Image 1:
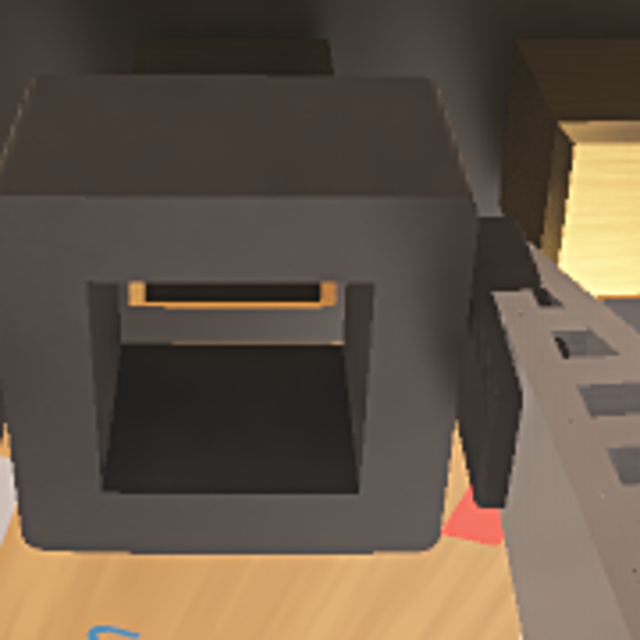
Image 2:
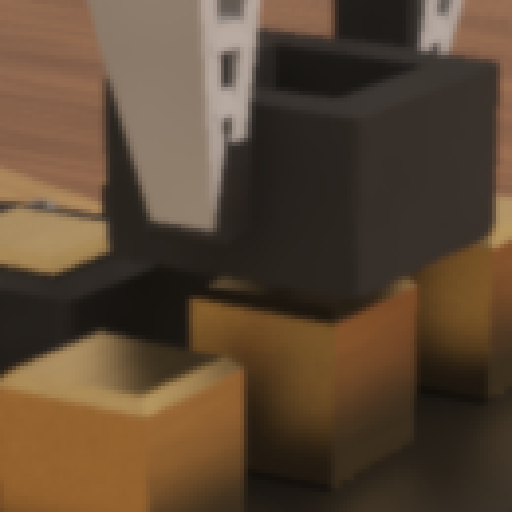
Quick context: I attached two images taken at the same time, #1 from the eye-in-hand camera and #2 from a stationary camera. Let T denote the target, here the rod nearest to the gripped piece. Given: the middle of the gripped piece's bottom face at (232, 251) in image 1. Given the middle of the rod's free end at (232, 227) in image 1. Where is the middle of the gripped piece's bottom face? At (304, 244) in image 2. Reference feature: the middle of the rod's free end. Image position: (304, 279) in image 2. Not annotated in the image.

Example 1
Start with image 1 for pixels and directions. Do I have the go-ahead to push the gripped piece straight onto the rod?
Yes. It's lined up and straight, so push it straight on.
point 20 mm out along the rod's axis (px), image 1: (232, 352)
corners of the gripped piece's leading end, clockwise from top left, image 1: (25, 73), (439, 74), (411, 400), (52, 399)
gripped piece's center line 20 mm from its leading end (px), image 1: (230, 384)
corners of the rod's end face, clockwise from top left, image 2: (208, 285), (281, 253), (400, 274), (329, 307)
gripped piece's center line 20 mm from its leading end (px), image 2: (305, 82)
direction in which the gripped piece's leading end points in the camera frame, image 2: [-0.02, 0.90, 0.44]
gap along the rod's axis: 4.5 mm
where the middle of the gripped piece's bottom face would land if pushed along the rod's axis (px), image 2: (304, 279)
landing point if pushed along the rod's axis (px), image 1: (232, 226)

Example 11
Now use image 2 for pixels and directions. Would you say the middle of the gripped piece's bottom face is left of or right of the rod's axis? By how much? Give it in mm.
left, 0.1 mm

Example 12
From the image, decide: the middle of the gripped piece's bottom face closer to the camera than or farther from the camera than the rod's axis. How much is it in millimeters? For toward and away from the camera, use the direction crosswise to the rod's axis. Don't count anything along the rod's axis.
0.0 mm
